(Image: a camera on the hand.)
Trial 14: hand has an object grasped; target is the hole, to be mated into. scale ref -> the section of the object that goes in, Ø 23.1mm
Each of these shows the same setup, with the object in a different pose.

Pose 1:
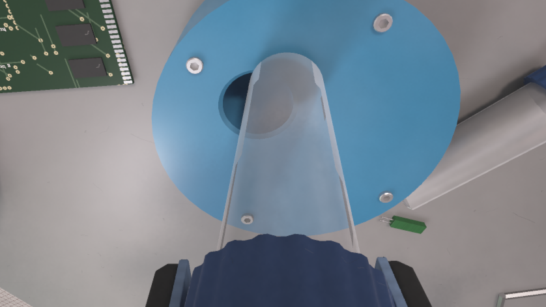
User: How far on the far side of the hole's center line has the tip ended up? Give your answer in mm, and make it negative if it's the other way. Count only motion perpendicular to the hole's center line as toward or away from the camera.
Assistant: -7
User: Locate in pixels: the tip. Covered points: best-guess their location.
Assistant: x=286, y=86
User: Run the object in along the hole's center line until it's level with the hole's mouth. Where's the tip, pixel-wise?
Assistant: x=285, y=82

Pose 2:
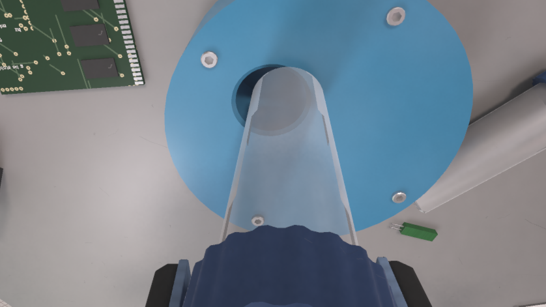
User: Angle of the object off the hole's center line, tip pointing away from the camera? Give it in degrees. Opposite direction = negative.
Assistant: 2
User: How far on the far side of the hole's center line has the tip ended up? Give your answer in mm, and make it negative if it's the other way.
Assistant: -2
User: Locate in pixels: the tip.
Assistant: x=287, y=99
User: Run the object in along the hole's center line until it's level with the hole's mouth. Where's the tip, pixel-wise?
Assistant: x=286, y=95

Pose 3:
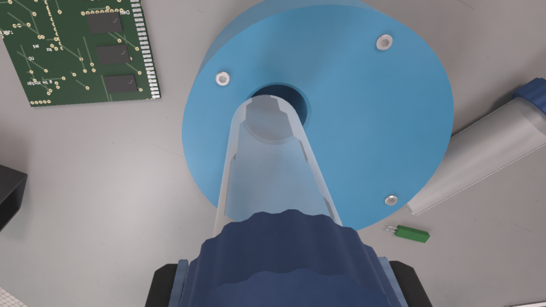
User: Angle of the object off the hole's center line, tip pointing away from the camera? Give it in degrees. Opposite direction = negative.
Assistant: 8
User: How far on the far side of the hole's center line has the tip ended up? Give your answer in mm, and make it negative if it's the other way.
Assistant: -4
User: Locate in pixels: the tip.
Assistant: x=265, y=127
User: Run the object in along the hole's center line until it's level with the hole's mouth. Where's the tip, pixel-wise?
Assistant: x=263, y=107

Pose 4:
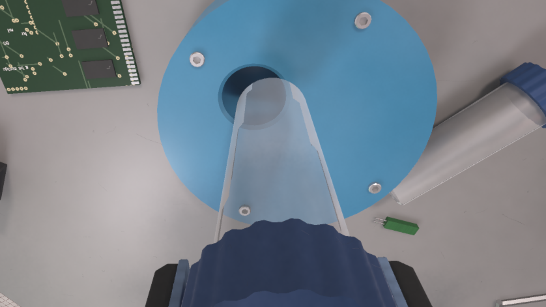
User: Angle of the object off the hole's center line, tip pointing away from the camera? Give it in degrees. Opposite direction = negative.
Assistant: 3
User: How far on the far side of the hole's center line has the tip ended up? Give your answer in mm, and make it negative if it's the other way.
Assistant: -2
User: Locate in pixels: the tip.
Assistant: x=271, y=110
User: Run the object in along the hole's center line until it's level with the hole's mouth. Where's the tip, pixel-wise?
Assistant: x=269, y=93
